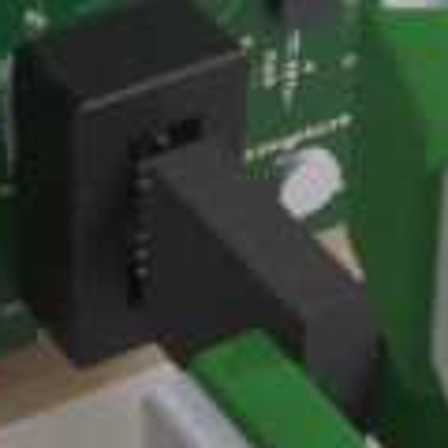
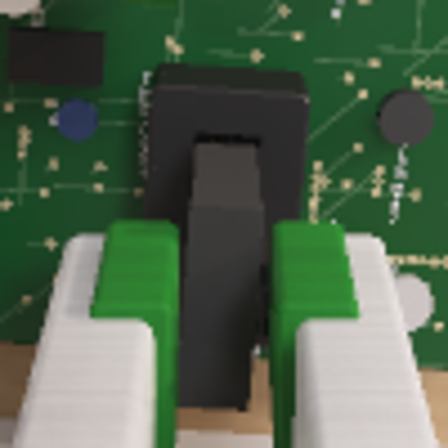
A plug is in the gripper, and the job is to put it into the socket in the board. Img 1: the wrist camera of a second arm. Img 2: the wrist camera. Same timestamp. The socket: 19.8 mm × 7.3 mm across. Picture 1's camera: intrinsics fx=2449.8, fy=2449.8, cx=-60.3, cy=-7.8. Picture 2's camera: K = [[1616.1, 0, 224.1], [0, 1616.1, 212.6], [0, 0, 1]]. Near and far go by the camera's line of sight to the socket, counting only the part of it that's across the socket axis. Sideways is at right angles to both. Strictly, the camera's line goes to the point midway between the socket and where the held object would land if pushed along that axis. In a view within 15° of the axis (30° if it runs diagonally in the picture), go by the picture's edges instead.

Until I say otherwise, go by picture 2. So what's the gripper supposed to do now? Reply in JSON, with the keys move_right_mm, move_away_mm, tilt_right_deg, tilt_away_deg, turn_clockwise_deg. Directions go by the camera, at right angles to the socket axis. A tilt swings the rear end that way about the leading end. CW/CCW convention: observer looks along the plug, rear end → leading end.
{"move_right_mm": 0.1, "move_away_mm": 0.0, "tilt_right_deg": 0, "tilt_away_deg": 0, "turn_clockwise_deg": 0}
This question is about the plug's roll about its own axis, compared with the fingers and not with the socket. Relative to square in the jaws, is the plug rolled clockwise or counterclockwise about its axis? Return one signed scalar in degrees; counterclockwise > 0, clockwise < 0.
-4
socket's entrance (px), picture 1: (162, 216)
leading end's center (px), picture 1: (175, 232)
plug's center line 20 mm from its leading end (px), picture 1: (309, 376)
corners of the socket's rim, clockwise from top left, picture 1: (127, 139), (201, 113), (194, 289), (124, 316)
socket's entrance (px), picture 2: (221, 221)
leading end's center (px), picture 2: (220, 228)
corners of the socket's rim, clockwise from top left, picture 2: (194, 132), (261, 136), (247, 307), (182, 303)
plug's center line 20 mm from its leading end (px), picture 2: (220, 296)
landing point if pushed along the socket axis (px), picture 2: (220, 221)
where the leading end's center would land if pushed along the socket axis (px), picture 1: (161, 217)
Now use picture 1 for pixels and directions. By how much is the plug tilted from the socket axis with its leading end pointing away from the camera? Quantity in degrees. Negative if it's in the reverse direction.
0
